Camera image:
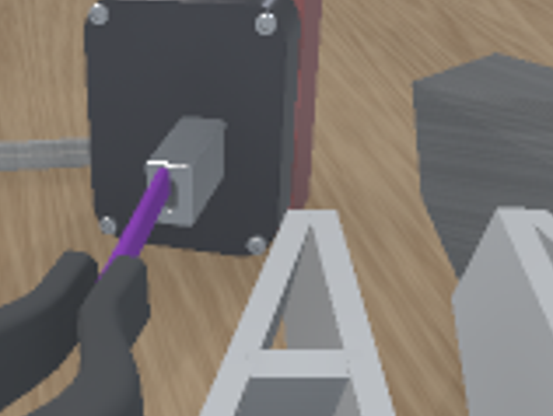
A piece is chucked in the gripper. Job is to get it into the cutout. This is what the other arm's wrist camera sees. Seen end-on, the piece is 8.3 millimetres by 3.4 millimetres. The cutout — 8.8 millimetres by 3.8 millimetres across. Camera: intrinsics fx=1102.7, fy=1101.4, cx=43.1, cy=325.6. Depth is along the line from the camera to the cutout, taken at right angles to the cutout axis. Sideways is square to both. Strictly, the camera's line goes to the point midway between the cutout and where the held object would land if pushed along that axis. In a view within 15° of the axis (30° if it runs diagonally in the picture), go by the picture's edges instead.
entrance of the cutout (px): [169, 194]
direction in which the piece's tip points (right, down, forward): [0.30, -0.51, 0.81]
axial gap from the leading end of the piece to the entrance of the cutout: 3.2 mm
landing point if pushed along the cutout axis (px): [167, 177]
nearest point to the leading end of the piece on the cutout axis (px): [165, 200]
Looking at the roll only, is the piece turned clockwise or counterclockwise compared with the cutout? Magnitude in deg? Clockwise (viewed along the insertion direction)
Unclear from this view: somewhere between 21° clockwise and 10° counterclockwise. A closer look or another angle would help.
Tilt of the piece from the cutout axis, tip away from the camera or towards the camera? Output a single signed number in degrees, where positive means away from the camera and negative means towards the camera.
5
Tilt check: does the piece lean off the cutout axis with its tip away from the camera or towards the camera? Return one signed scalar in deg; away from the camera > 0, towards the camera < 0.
5
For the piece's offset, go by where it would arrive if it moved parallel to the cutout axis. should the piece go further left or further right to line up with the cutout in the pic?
further right
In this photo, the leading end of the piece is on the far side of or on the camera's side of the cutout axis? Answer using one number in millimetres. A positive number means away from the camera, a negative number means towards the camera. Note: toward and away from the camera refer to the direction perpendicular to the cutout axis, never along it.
-4.2
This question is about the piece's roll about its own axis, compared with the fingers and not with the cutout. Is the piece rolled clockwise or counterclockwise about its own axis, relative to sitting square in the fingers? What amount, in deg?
Hard to tell from this view: probably between 23° clockwise and 8° counterclockwise. I'd look again from closer, or from another side.
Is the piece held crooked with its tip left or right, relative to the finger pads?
left
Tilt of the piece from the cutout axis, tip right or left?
left
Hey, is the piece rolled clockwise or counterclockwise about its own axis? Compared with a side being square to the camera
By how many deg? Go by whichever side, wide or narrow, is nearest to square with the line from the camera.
Hard to tell from this view: somewhere between 6° counterclockwise and 36° counterclockwise. A closer look or another angle would help.
